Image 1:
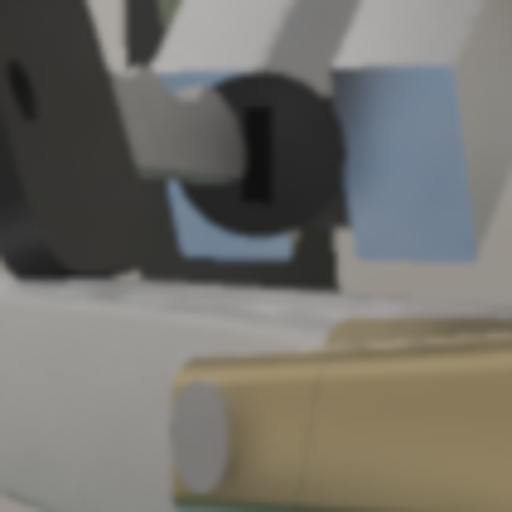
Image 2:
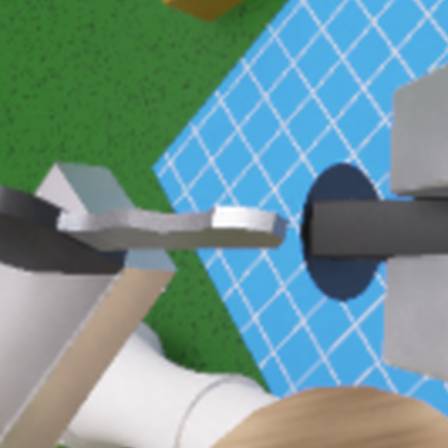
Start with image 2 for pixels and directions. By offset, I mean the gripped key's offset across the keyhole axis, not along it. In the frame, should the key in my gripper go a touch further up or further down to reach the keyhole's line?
down
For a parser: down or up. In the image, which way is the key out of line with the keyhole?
up
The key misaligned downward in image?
No
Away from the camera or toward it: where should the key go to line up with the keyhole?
Away from it
